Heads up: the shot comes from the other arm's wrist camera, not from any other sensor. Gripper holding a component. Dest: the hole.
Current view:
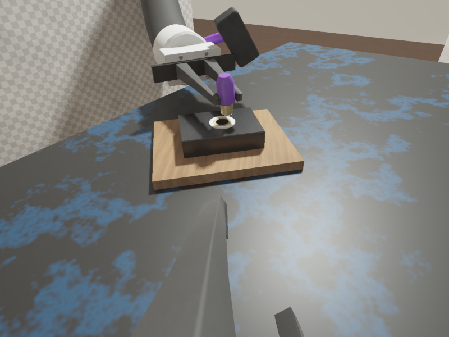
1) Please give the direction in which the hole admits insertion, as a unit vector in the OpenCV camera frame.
[0.03, 0.81, 0.59]
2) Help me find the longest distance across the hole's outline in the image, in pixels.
13 px
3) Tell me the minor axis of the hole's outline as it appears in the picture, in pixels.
6 px
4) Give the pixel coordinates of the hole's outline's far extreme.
(222, 118)
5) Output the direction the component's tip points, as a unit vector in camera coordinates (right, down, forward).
[0.07, 0.80, 0.60]
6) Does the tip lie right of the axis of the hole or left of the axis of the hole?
Right
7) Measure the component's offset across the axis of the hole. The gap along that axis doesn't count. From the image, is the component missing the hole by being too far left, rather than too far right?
No
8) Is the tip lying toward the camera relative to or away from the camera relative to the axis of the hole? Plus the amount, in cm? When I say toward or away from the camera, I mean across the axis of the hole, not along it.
Unclear from this view: probably between 0.40 cm toward and 0.60 cm away. A closer look or another angle would help.
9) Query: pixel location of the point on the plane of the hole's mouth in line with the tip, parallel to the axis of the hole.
(227, 121)
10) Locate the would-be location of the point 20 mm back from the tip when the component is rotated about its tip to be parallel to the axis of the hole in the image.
(226, 95)
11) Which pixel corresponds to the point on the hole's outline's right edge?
(228, 121)
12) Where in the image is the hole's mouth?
(222, 121)
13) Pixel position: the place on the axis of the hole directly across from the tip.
(221, 114)
